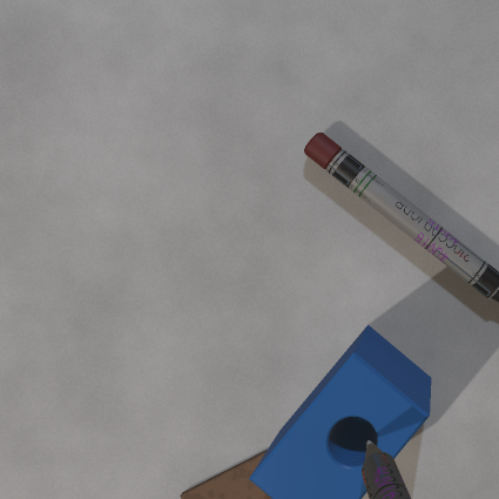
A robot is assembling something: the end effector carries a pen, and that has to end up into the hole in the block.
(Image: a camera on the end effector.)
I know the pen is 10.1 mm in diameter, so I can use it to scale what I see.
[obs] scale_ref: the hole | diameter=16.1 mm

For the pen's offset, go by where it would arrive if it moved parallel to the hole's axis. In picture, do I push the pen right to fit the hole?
No
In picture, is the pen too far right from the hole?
Yes
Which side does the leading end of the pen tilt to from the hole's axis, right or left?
Left
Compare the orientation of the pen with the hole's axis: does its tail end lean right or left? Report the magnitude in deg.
Right, 13.2°
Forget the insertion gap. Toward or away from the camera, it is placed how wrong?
Too much toward the camera
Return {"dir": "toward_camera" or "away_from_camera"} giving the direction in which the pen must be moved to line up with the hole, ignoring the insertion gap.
{"dir": "away_from_camera"}
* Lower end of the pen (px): (368, 441)
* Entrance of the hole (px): (352, 442)
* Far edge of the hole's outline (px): (345, 466)
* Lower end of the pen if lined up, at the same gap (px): (352, 444)
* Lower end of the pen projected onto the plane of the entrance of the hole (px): (369, 440)
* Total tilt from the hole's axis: 13.9°
